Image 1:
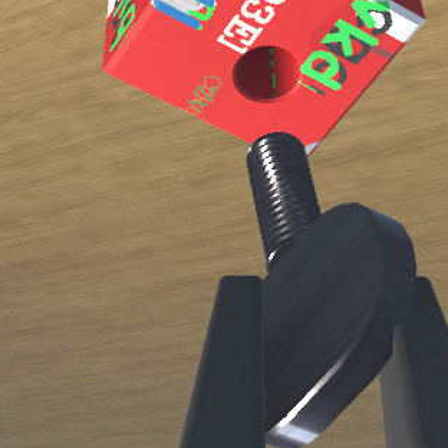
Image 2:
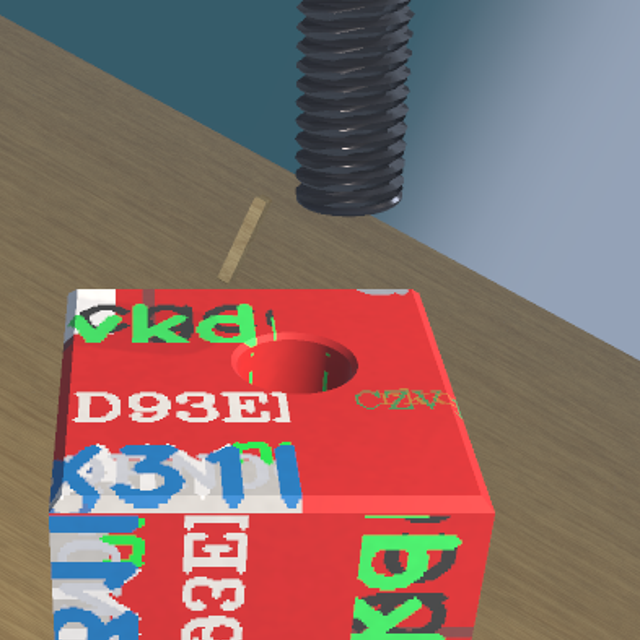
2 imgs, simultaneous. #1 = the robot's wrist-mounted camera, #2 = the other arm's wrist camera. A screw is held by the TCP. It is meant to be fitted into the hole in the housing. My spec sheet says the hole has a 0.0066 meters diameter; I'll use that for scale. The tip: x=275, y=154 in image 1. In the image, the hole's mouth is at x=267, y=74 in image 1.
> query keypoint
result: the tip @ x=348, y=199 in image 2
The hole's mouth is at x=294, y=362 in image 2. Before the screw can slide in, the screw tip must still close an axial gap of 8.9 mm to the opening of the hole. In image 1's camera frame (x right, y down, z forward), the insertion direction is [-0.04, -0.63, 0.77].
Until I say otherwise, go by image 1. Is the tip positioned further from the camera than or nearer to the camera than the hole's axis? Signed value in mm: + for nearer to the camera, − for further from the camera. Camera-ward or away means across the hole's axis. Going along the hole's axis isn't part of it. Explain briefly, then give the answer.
Image 1: tip at x=275, y=154, hole at x=267, y=74
Image 2: tip at x=348, y=199, hole at x=294, y=362
Let g be the gap along the axis, d the offset away from image 1's camera, and s the offset to the right in image 1
s ≈ 0.1 mm
In image 1 it looks 7.8 mm out along the axis: 0.58 g + 0.82 d = 7.8
In image 2 it looks 8.9 mm out along the axis: 0.88 g + 0.34 d + 0.34 s = 8.9
Solving: g = 8.8 mm, d = 3.3 mm
Final answer: -3.3
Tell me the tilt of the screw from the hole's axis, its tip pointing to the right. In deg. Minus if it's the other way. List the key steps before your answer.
Tip at x=275, y=154
30 mm back along its center line: x=327, y=388
If it were straight, that would be at x=296, y=391
The difference has a component of 31.6 px to the right
At about 12.6 px/mm, that's 31.6 / 12.6 = 2.5 mm
Its rear end leans asin(2.5 / 30) = 5° that way, so its tip points to the left
Final answer: -5
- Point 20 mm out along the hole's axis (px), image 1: x=279, y=203
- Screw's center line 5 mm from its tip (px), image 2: x=352, y=106
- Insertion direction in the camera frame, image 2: [0.00, 0.79, 0.61]
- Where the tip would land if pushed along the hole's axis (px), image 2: x=335, y=344
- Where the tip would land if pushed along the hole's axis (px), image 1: x=270, y=100
